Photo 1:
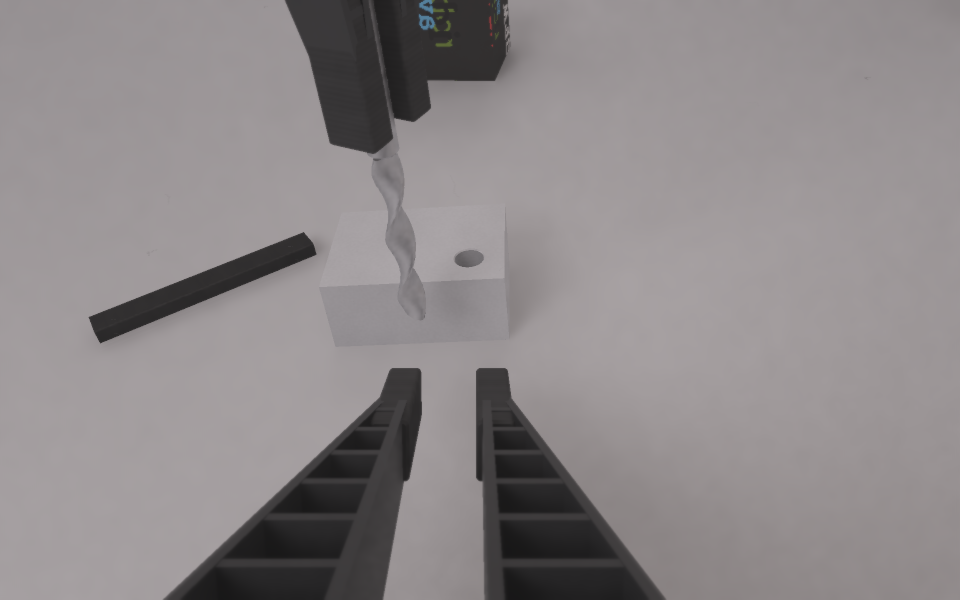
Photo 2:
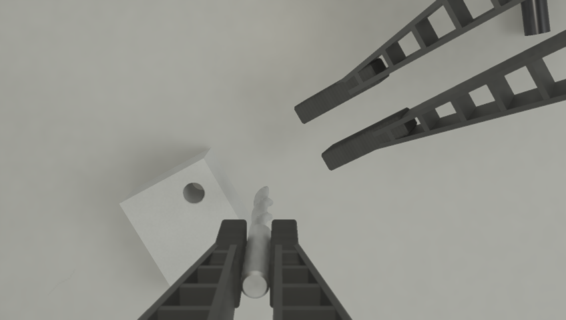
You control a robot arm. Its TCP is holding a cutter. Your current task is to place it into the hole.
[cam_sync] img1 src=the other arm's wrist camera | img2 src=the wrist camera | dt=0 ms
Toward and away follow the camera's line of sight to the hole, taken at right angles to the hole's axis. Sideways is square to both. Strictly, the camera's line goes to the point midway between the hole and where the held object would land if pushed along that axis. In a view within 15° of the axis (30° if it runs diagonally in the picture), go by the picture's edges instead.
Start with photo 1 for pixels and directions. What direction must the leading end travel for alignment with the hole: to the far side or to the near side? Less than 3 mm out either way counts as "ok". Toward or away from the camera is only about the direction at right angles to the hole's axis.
Far side

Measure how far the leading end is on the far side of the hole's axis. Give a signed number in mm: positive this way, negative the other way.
-20

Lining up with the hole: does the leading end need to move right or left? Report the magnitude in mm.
16 mm right

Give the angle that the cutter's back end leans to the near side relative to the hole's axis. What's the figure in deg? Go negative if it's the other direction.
+1
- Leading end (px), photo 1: (414, 313)
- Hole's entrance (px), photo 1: (469, 257)
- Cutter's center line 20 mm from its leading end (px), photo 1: (401, 246)
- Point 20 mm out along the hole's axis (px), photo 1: (461, 192)
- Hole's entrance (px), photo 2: (193, 193)
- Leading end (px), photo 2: (264, 194)
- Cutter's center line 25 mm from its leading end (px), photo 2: (262, 215)
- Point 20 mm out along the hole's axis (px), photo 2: (183, 209)
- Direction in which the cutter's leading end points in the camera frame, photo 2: [0.00, -0.21, 0.98]
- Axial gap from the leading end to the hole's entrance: 0 mm
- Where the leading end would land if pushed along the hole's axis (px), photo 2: (264, 194)
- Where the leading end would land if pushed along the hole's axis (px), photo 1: (414, 314)
